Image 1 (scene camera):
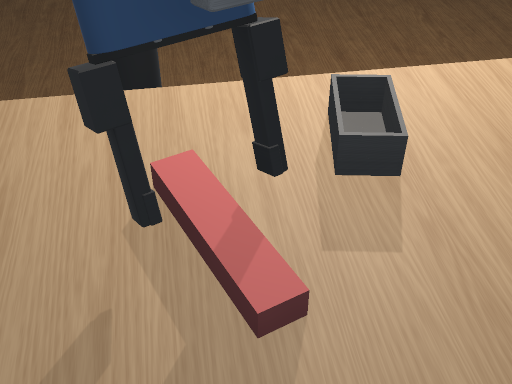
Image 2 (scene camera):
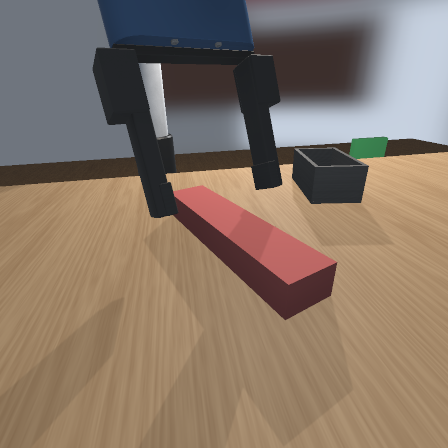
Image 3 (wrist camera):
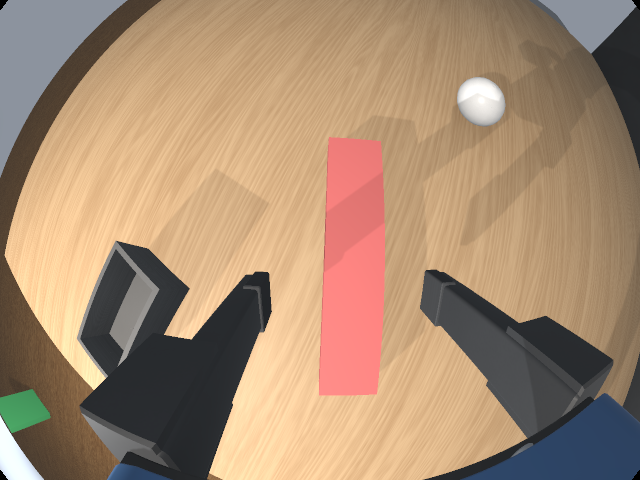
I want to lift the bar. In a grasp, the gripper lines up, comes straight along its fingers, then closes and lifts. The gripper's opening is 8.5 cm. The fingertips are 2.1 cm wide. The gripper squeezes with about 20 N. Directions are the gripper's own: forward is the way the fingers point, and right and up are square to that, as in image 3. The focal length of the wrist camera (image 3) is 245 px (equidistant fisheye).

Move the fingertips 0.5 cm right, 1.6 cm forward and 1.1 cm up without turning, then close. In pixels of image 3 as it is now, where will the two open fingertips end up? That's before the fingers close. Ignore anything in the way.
[282, 265] and [420, 263]

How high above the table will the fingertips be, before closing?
1.9 cm

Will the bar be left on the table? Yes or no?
No
